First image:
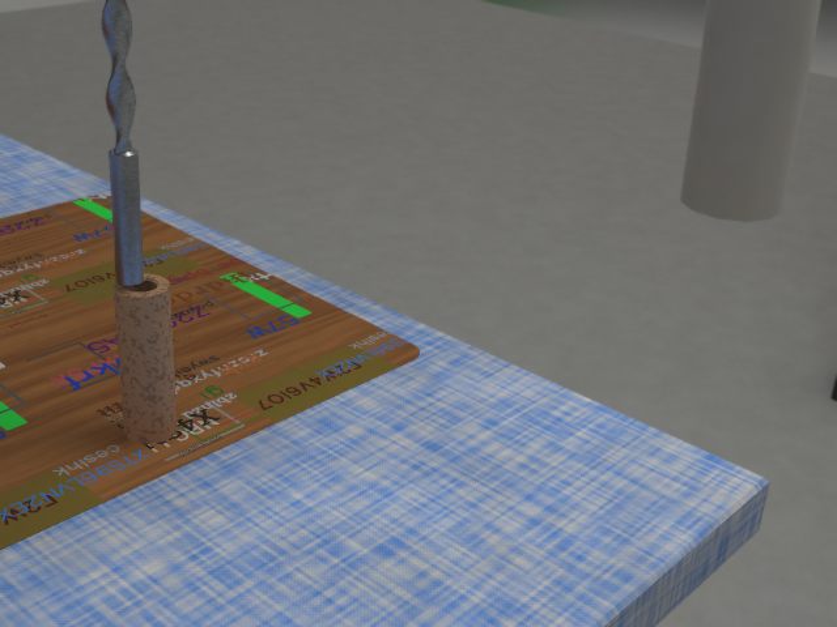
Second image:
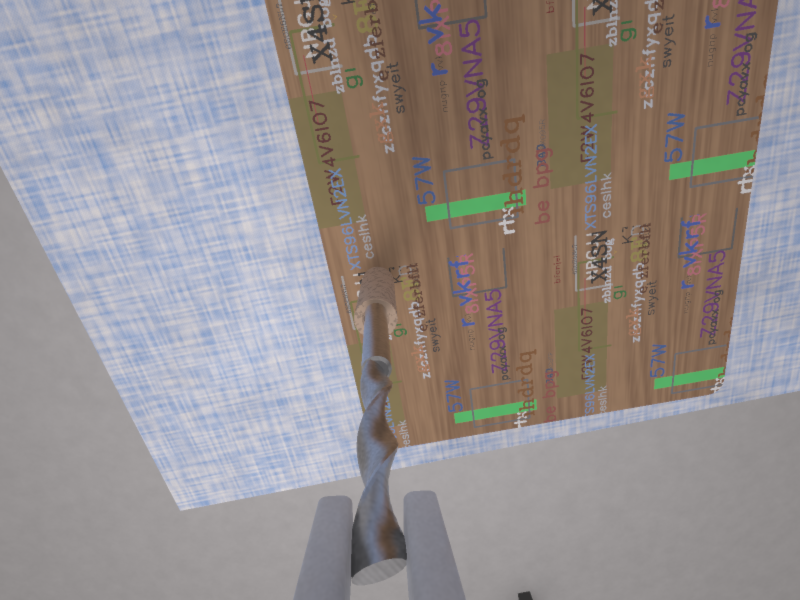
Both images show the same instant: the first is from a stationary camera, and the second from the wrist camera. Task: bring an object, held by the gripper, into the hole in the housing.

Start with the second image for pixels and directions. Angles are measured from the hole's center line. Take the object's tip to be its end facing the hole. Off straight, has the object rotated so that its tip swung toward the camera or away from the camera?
Toward the camera

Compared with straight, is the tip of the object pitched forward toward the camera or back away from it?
The tip is pitched forward toward the camera.

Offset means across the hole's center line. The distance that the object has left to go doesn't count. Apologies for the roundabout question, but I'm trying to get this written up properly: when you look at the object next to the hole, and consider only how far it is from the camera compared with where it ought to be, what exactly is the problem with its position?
It's too close to the camera

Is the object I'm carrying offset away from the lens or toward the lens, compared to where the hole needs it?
It's offset toward the lens.

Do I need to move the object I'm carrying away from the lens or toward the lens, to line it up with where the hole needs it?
I need to move it away from the lens.

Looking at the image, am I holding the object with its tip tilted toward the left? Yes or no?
Yes

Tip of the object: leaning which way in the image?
Left
